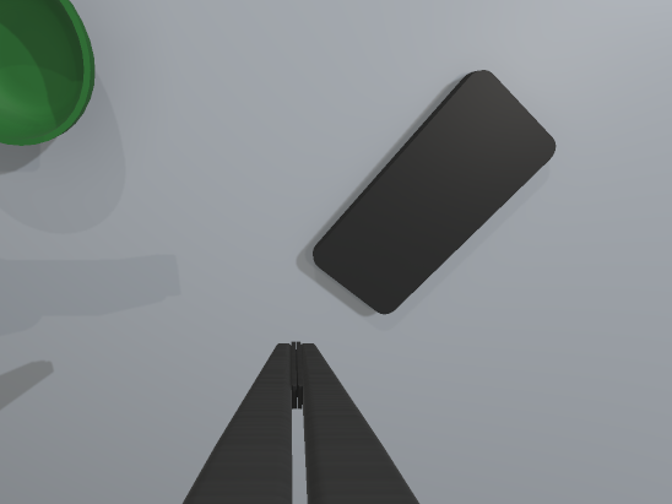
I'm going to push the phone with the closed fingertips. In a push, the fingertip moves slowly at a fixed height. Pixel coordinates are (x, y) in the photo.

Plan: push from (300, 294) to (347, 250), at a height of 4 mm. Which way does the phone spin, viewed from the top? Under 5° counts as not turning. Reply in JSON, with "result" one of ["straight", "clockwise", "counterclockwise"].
{"result": "straight"}
